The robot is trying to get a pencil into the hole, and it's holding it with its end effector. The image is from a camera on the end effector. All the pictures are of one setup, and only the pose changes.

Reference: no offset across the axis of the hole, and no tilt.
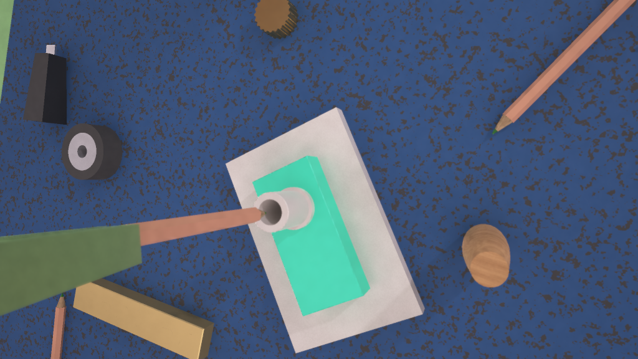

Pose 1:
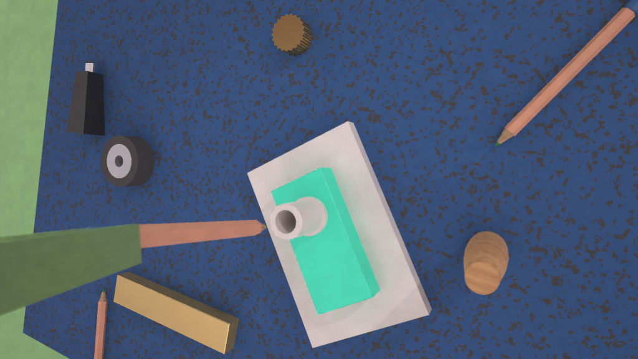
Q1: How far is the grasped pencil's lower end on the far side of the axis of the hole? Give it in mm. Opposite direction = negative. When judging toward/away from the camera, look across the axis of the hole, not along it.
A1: -4
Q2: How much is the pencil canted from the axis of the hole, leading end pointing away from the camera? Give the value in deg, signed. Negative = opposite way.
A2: +5

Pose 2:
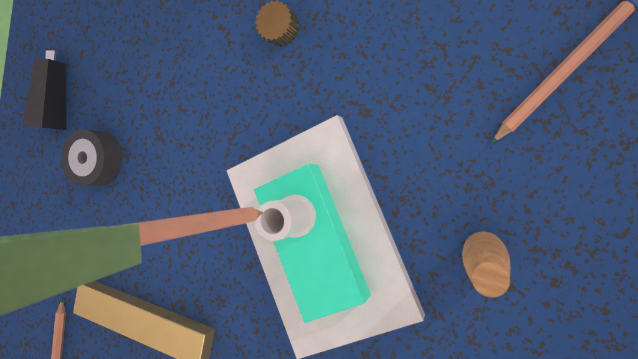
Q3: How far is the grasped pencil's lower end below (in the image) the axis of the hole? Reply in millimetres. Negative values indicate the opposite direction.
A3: -5
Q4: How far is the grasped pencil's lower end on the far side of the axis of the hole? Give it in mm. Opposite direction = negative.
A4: +1
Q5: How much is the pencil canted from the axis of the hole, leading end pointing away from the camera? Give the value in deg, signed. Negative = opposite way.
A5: +1

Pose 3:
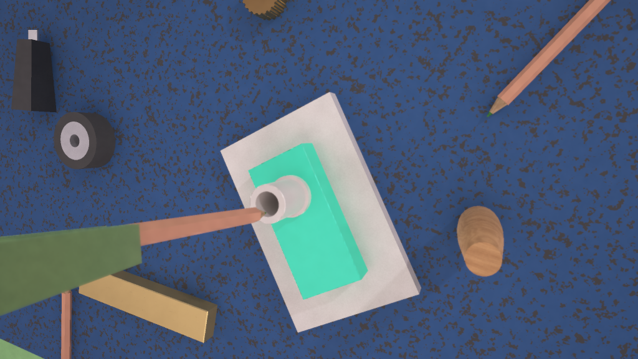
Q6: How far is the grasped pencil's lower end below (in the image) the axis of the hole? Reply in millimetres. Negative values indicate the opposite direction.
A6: +4
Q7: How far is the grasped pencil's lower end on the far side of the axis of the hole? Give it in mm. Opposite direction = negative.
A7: -1

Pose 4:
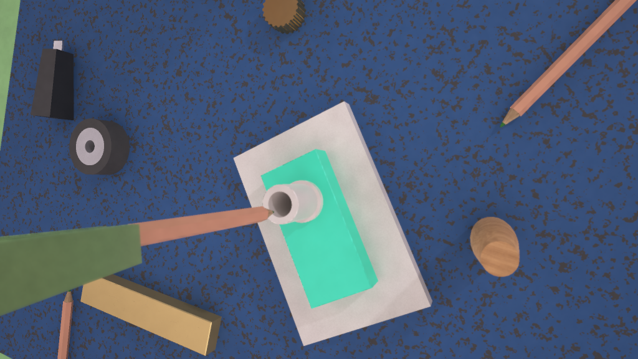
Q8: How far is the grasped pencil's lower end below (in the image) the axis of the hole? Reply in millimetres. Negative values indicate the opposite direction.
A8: +3
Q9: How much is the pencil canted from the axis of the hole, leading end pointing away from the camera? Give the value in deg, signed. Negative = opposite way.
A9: -3

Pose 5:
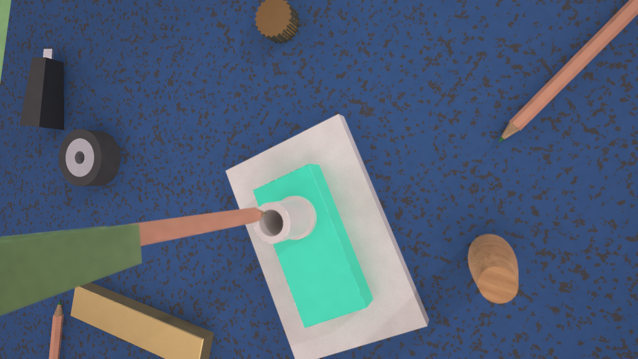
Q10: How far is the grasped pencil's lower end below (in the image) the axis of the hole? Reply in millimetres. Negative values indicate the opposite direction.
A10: -6
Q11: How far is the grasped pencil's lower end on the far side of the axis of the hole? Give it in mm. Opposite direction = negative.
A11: +2
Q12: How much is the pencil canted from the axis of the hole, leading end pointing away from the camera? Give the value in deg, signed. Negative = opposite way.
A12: 0

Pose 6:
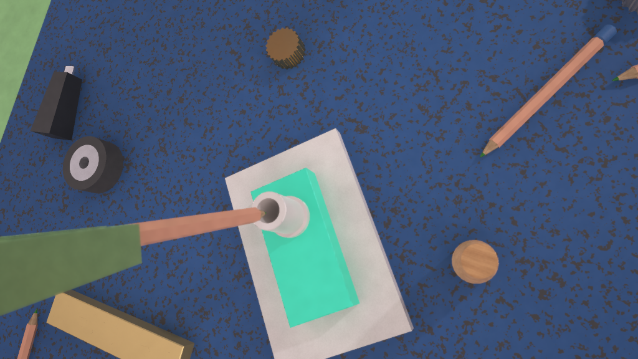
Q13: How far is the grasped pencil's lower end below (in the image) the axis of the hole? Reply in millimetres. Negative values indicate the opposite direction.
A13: +2
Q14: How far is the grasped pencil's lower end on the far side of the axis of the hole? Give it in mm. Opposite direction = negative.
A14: -4

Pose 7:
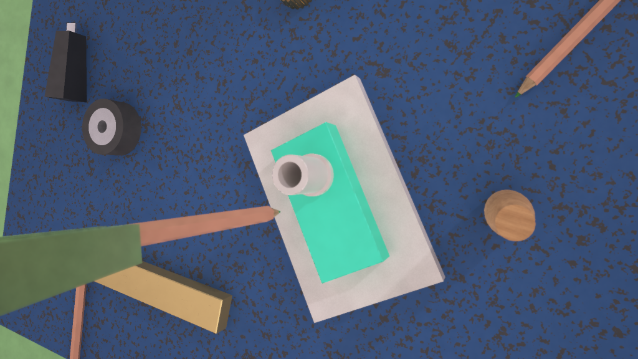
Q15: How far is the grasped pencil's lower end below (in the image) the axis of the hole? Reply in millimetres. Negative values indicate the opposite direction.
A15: +19
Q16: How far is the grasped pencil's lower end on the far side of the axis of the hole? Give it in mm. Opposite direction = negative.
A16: +3
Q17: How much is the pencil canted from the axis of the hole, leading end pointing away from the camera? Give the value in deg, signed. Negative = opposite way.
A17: -3
